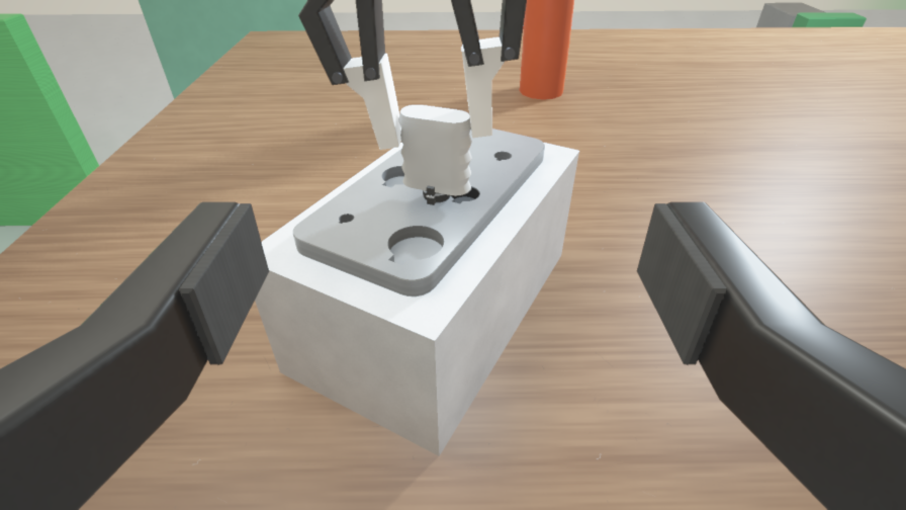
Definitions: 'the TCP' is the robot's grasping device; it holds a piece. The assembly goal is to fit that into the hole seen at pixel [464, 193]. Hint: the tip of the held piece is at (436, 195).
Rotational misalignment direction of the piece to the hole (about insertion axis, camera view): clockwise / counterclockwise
counterclockwise

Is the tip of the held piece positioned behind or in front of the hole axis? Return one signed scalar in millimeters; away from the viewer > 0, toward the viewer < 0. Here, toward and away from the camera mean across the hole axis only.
-4.7

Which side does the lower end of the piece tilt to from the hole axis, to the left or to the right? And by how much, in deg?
0°

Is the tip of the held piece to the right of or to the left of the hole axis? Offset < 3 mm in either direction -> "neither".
left

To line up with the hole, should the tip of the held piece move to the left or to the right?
right

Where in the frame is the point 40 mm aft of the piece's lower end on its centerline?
(435, 124)

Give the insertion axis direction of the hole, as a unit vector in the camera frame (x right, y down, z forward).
[0.00, 0.78, 0.63]

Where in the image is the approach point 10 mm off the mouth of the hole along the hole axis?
(465, 177)

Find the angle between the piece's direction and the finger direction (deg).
9°

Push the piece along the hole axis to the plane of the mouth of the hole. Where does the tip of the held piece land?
(437, 198)

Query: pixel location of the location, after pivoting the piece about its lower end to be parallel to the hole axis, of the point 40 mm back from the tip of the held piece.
(435, 124)
